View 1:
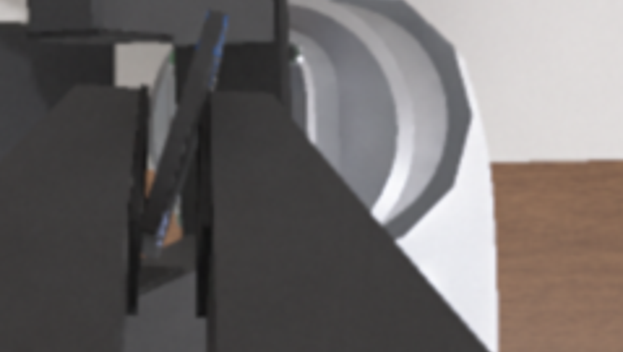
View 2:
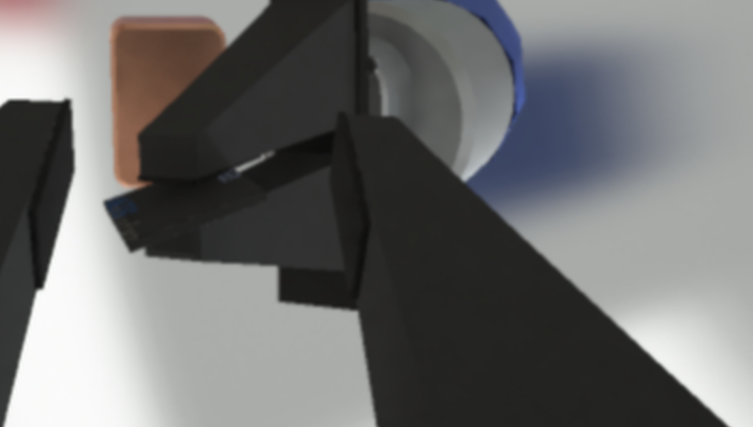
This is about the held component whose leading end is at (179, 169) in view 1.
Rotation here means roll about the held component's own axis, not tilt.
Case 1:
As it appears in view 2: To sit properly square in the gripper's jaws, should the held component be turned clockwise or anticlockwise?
clockwise
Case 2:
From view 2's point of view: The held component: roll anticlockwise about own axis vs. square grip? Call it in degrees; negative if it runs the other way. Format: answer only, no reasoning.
16
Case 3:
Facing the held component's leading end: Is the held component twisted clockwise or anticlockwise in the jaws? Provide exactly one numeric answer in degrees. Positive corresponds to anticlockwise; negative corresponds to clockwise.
16
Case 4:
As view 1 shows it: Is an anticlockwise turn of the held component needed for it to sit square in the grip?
yes
